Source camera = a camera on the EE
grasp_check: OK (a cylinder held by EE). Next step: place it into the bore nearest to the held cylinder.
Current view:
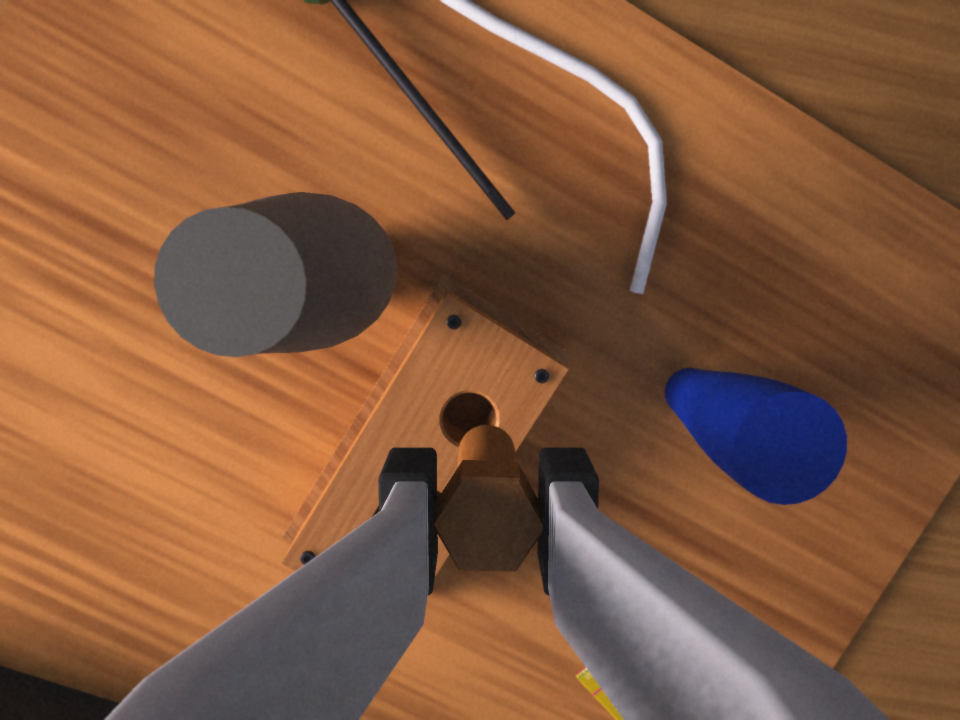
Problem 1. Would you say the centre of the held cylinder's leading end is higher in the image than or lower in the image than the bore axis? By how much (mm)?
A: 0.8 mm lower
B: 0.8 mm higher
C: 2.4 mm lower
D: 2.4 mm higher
C
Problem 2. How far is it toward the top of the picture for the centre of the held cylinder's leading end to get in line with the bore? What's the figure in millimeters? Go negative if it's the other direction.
2.4
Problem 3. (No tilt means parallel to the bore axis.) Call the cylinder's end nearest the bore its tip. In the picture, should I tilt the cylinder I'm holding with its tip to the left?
Yes
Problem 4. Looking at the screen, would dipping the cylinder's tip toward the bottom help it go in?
Yes
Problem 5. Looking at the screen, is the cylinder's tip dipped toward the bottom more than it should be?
No
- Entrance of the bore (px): (469, 419)
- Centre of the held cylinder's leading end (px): (486, 452)
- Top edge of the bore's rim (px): (469, 393)
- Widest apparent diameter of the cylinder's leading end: 56 px
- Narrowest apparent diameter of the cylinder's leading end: 53 px
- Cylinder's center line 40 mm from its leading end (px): (488, 518)
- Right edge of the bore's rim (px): (496, 419)
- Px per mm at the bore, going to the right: 3.6
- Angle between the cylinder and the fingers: 0 degrees
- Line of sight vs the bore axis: 14 degrees
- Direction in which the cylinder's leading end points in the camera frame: [0.00, -0.19, 0.98]
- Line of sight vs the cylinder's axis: 18 degrees
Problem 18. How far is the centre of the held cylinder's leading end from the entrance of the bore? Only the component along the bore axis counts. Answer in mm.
Unclear when looking along the axis: probably 10 to 31 mm. A look from the side would help.
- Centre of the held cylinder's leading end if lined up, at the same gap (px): (473, 442)
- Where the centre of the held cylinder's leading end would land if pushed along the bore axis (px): (481, 428)
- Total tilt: 4 degrees
